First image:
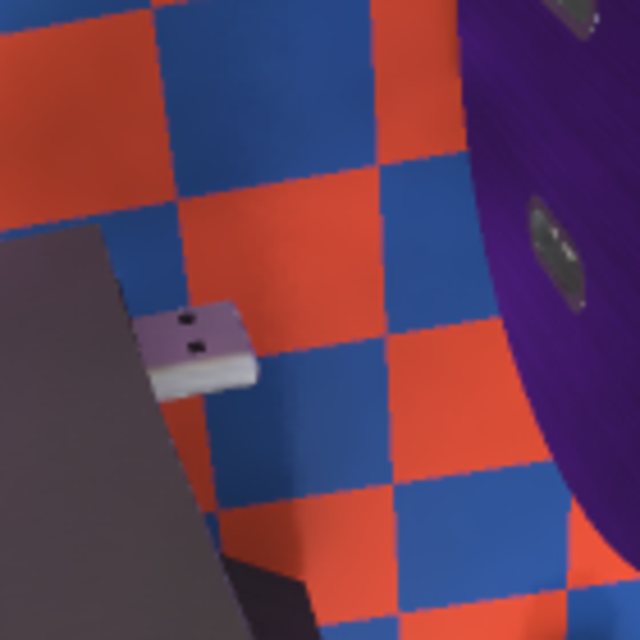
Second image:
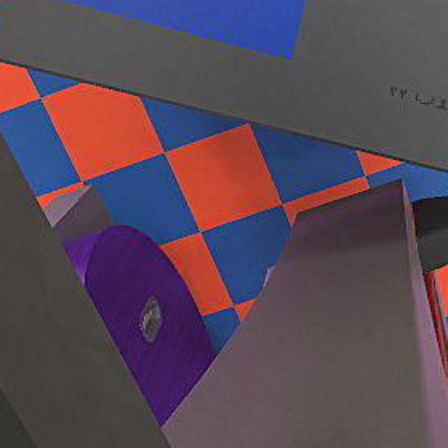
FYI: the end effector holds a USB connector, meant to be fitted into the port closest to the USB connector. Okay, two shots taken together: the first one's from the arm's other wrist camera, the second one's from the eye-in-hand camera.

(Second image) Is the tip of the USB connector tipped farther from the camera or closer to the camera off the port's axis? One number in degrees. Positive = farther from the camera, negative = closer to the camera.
2
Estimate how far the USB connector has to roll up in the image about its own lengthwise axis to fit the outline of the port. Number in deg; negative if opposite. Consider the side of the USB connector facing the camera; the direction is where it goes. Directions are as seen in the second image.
2
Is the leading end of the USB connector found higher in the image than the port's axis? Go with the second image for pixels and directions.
No
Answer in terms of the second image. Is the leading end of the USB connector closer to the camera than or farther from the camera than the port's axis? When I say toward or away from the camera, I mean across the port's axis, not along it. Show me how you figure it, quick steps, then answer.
The second image: tip at (267, 284), port at (151, 318)
The first image: tip at (245, 340), port at (555, 252)
Let g be the gap along the axis, d the offset away from the second image's camera, and s the offset downward in the second image
s ≈ 0.7 mm
In the second image it looks 17.8 mm out along the axis: 0.93 g + 0.37 d = 17.8
In the first image it looks 2.2 mm across the axis (down is positive): -0.8 d - 0.6 s = 2.2
Solving: g = 20.4 mm, d = -3.3 mm
So: Closer
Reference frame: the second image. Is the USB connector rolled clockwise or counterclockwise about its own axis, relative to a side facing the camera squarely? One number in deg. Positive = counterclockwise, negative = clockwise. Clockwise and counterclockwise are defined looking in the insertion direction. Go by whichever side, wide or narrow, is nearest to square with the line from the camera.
24
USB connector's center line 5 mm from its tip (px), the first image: (168, 354)
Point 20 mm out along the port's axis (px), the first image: (244, 304)
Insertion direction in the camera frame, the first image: [0.98, -0.16, -0.08]
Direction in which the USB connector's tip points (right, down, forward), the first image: [0.98, -0.19, -0.05]
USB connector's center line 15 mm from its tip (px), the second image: (359, 254)
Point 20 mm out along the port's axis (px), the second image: (268, 279)
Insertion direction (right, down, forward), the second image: [-0.94, 0.32, 0.09]
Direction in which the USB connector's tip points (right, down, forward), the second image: [-0.94, 0.31, 0.12]
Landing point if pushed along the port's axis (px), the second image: (145, 325)
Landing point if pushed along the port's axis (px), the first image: (573, 285)
